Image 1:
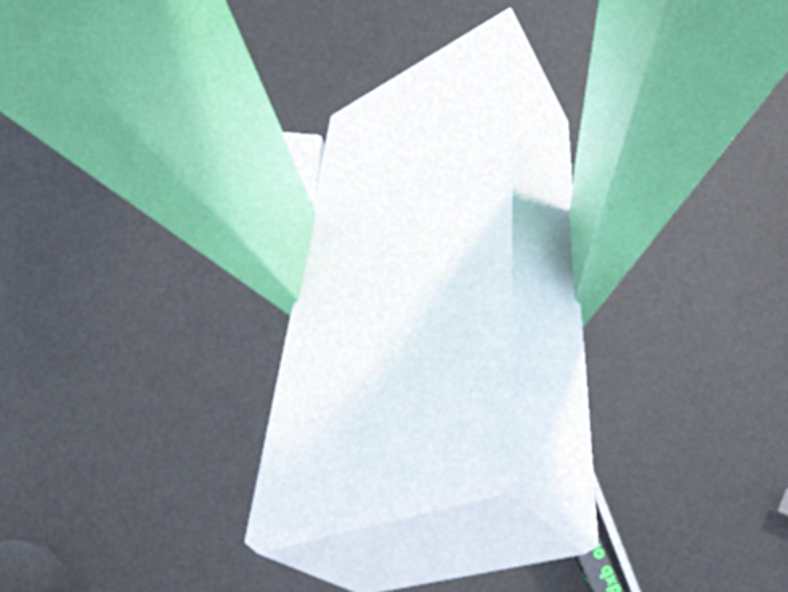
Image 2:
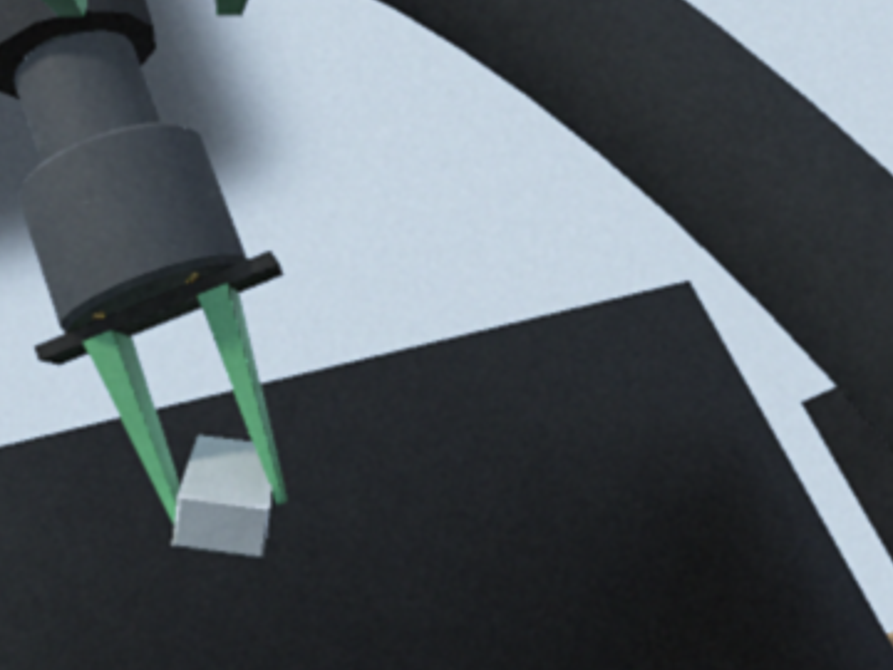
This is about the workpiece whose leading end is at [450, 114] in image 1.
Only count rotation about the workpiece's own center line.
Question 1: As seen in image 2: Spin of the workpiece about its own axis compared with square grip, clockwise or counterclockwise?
clockwise
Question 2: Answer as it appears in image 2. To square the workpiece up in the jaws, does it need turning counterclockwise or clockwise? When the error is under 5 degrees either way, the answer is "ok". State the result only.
counterclockwise
